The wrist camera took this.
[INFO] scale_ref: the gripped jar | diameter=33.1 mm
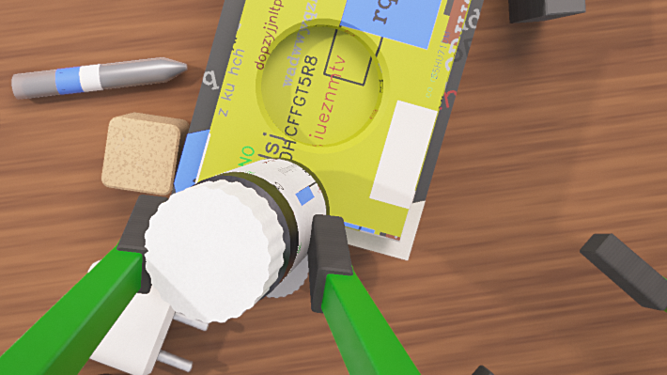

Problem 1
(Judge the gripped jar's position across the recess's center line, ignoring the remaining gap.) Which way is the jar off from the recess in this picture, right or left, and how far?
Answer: Left, 15.0 mm
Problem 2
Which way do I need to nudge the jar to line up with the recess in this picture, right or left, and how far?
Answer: Right, 15.0 mm
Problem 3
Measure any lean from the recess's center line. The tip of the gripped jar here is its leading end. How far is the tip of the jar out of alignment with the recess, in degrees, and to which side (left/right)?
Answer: 18.3 degrees, right
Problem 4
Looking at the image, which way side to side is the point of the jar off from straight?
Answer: Right
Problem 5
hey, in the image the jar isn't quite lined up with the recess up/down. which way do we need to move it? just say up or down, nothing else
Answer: up
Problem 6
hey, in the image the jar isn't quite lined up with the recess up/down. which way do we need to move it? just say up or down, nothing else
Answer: up
